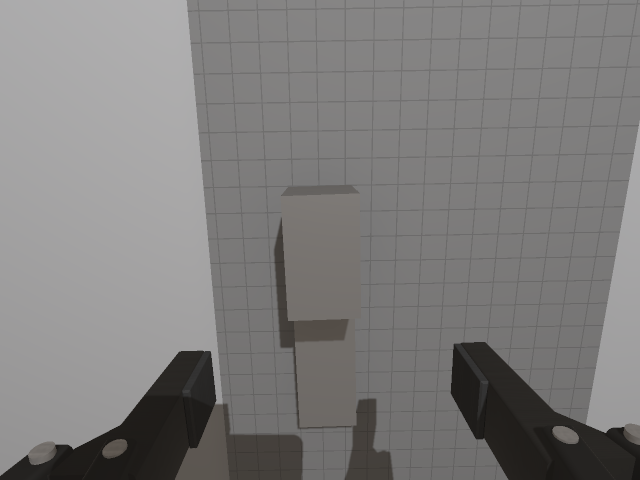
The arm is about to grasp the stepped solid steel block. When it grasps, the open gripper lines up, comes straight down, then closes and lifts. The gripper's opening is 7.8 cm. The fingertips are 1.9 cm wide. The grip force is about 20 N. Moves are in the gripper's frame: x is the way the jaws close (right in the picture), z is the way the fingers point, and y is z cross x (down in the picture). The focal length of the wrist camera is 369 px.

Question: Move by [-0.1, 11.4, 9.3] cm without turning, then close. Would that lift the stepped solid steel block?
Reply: No
